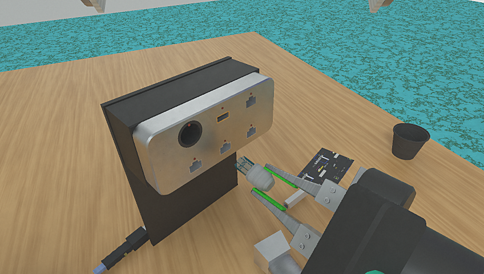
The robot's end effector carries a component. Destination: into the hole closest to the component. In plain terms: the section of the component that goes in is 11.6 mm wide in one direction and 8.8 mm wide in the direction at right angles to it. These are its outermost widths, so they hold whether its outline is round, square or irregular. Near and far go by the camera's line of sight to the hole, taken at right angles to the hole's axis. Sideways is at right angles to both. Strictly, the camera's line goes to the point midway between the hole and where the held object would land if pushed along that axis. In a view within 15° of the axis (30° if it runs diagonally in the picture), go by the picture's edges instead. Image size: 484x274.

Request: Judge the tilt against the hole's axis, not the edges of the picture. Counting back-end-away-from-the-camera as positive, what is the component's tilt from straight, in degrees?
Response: 6 degrees
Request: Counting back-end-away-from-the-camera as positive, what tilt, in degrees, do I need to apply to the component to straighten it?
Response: -6 degrees
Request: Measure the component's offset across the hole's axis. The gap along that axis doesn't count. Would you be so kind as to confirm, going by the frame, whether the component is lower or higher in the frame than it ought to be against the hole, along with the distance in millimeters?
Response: Lower, 3 mm
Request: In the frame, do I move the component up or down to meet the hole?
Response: up
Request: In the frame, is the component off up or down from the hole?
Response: down
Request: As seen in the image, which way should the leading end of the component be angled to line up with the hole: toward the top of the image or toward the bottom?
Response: bottom
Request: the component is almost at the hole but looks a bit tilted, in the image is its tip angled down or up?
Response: its tip is angled up.
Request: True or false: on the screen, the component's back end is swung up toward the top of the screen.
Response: False
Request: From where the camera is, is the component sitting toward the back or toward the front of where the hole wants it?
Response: back
